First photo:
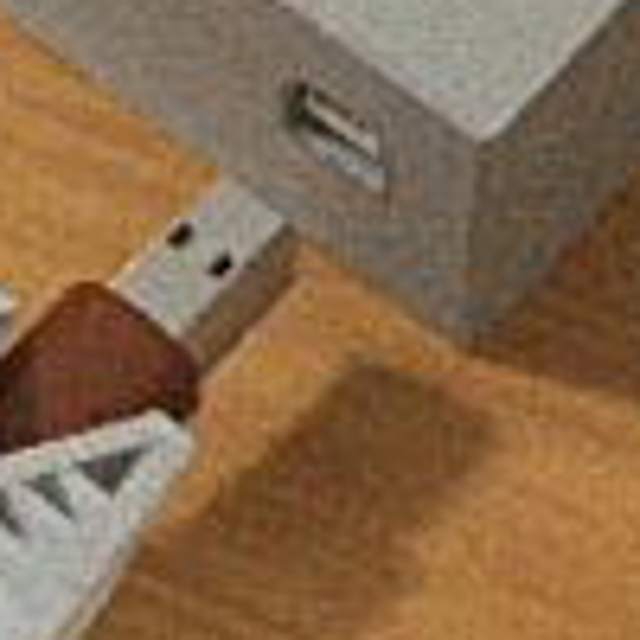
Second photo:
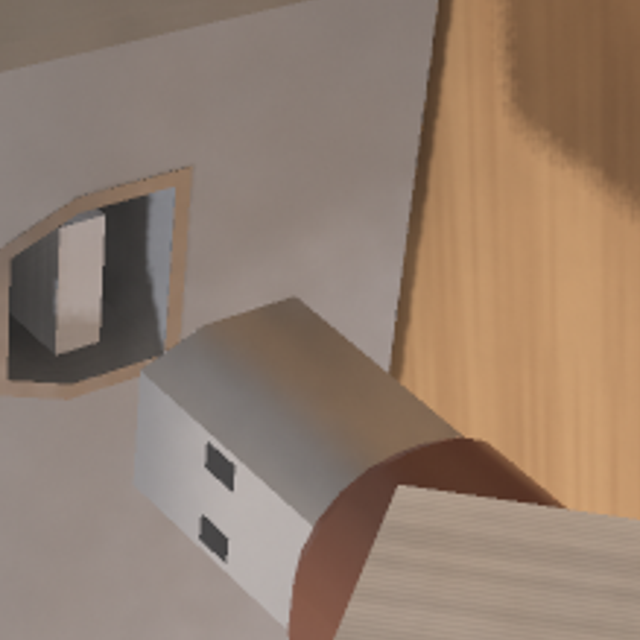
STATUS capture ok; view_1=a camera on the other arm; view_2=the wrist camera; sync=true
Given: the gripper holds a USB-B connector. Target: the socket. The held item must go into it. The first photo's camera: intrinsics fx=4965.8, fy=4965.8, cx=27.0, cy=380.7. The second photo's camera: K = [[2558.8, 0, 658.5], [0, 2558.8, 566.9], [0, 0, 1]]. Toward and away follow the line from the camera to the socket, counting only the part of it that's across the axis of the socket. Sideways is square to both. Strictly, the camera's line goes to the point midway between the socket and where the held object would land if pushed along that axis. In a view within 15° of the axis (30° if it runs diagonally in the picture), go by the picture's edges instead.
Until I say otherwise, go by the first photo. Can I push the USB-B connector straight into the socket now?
Yes. It's lined up and straight, so slide it straight in.
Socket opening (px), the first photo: [335, 134]
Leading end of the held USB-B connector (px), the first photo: [255, 219]
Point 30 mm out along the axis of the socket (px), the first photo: [45, 439]
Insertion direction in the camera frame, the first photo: [0.65, -0.68, 0.32]
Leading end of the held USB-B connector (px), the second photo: [209, 398]
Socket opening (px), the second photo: [90, 295]
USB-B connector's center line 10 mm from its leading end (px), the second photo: [360, 533]
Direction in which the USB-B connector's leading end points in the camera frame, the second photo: [-0.67, -0.55, 0.50]
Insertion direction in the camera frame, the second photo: [-0.67, -0.55, 0.50]
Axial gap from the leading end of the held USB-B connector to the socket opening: 8 mm
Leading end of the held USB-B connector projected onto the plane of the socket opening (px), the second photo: [92, 294]
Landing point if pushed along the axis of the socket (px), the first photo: [335, 135]
